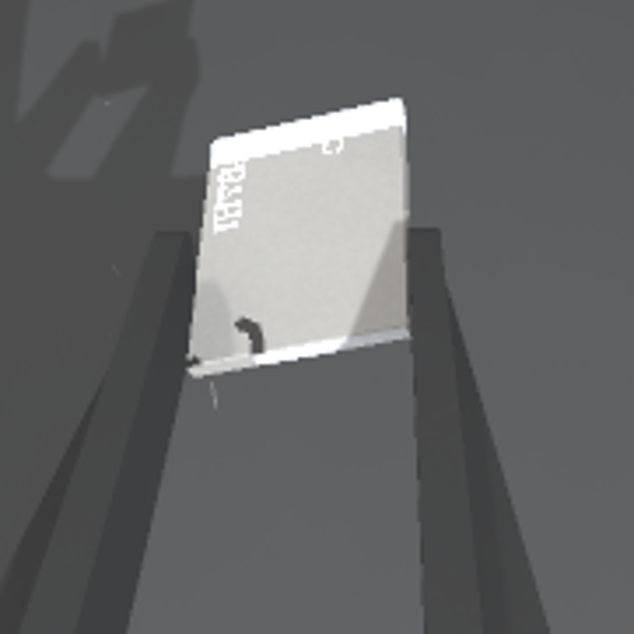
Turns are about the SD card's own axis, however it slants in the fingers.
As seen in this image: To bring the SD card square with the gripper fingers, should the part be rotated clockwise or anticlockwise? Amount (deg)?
15.9 degrees clockwise
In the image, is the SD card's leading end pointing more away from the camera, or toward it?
Away
